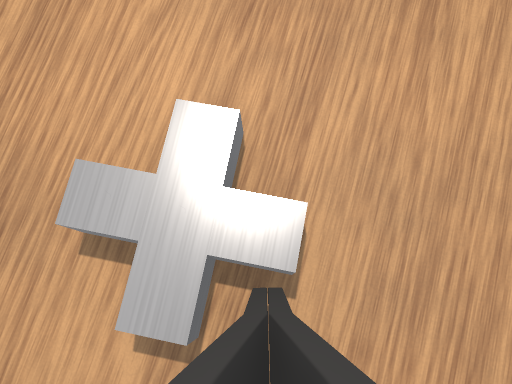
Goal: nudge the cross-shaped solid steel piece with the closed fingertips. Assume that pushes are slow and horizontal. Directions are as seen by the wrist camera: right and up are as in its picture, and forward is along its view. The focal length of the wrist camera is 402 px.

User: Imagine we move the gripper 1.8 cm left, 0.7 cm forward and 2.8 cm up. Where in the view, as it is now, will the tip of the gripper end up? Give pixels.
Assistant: (212, 228)

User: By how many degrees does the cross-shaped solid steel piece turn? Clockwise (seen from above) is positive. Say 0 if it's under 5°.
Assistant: -13
